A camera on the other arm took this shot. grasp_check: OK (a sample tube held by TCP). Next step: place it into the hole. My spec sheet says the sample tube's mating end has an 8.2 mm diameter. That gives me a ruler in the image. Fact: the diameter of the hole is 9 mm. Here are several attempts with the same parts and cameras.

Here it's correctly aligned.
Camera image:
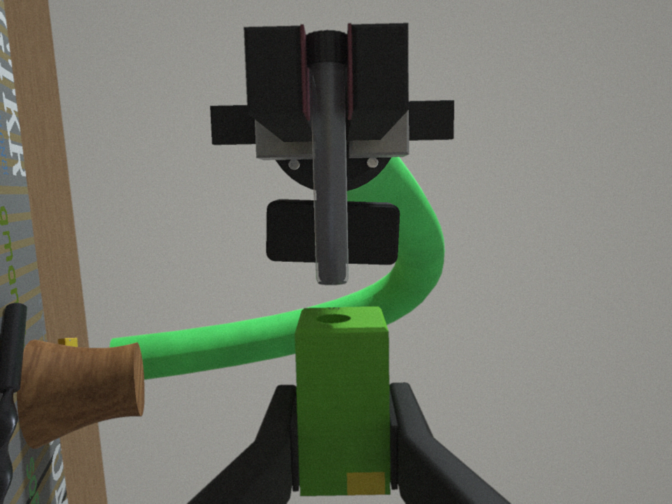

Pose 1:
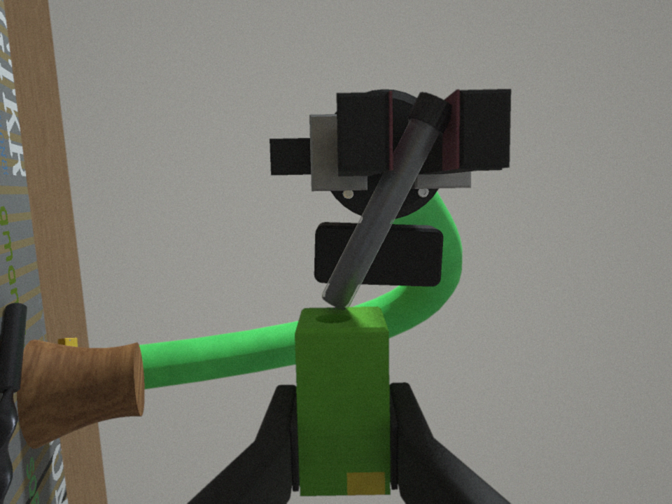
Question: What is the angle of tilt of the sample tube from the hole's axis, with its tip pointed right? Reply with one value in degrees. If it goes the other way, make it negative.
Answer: -28

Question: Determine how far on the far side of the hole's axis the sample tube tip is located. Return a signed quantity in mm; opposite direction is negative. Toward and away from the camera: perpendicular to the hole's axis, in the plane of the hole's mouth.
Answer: 9
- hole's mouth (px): (333, 318)
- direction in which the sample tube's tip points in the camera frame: [-0.45, 0.89, 0.12]

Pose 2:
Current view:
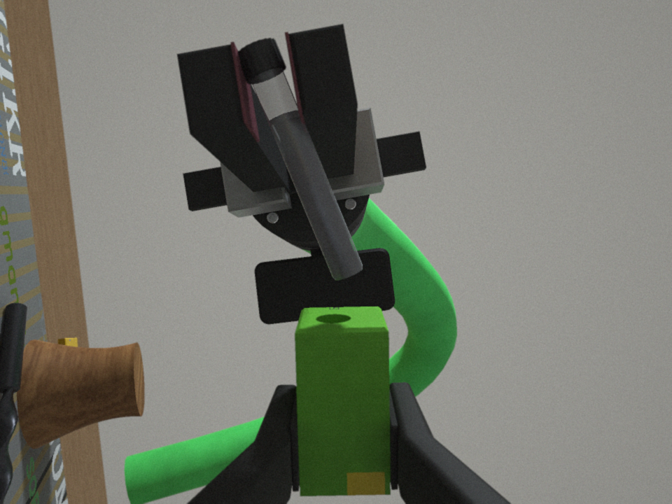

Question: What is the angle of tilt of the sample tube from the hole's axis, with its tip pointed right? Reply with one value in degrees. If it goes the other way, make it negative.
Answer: 21

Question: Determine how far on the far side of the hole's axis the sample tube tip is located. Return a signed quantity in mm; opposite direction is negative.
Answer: 1
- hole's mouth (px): (333, 318)
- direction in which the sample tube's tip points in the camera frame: [0.38, 0.92, 0.12]
